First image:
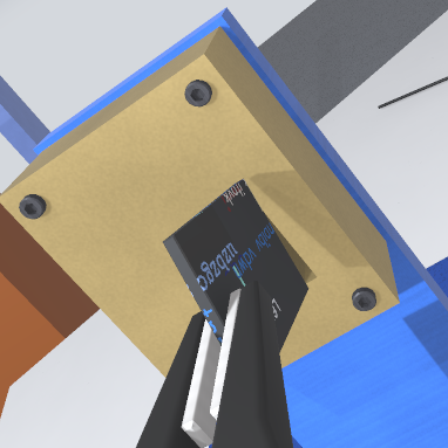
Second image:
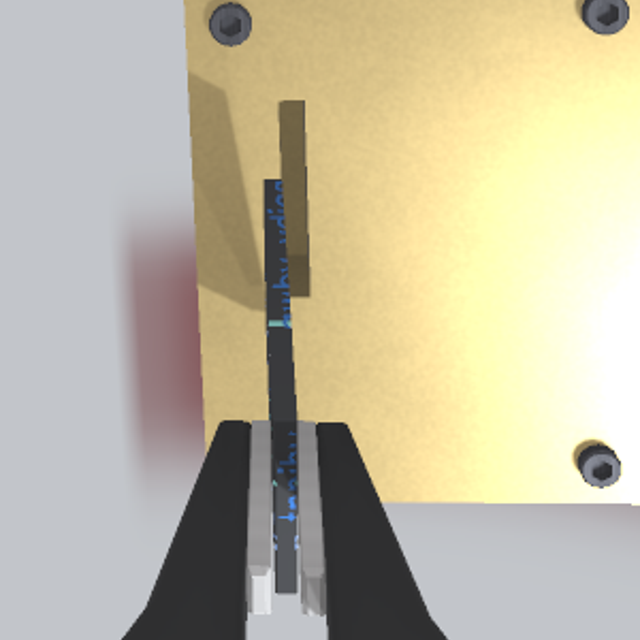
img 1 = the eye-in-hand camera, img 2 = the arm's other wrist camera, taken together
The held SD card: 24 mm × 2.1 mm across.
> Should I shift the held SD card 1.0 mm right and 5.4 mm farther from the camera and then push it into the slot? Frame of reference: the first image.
Not yet. Tilt the held SD card's back end 13° right and 14° farther from the camera, pivoting on its leading end. Then make that move, and slide it straight in.
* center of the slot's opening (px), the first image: [276, 238]
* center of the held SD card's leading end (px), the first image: [271, 234]
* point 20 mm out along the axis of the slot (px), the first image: [270, 309]
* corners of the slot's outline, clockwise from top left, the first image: [233, 198], [246, 190], [317, 277], [305, 284]
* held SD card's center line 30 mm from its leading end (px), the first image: [216, 308]
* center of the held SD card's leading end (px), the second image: [273, 259]
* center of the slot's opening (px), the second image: [294, 200]
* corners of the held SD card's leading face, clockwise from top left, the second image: [262, 177], [281, 177], [283, 334], [266, 334]
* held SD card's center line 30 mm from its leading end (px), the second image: [284, 492]
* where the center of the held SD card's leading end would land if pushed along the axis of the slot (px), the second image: [273, 237]
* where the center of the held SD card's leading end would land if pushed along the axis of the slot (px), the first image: [273, 215]
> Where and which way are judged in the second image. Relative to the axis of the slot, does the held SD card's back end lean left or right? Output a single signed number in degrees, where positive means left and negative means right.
-1
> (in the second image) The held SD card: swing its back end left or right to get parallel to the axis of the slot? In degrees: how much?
left, 1°
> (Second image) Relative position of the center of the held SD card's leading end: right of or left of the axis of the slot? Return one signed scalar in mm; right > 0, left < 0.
-2.7
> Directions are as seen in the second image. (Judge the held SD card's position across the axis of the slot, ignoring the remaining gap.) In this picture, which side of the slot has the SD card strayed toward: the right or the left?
It has strayed toward the left.
